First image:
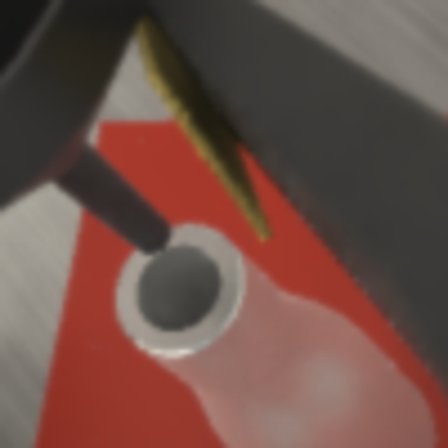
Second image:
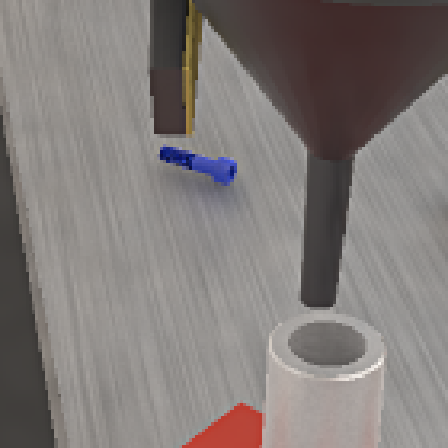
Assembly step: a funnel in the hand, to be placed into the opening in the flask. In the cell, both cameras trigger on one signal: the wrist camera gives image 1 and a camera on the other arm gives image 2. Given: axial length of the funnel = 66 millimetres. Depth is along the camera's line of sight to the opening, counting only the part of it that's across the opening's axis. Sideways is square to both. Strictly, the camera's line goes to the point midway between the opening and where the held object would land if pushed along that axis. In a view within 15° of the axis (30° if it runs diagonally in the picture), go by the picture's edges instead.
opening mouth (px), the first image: x=177, y=287
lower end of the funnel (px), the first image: x=152, y=235
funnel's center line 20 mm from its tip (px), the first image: x=69, y=161
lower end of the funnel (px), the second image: x=317, y=298
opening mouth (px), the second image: x=327, y=343
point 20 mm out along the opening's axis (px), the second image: x=337, y=215
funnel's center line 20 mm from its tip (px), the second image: x=330, y=168
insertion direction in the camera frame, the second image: [-0.08, 0.91, 0.41]
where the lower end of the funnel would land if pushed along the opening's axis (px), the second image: x=313, y=353
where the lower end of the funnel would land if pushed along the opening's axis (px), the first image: x=182, y=262
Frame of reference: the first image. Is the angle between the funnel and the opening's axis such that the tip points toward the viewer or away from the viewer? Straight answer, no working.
toward
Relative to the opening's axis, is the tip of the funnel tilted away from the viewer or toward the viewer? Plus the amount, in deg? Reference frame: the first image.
2 deg toward
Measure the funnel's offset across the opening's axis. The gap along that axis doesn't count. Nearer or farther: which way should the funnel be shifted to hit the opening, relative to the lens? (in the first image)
Nearer
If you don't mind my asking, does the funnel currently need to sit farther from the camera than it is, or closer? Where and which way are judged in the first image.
closer
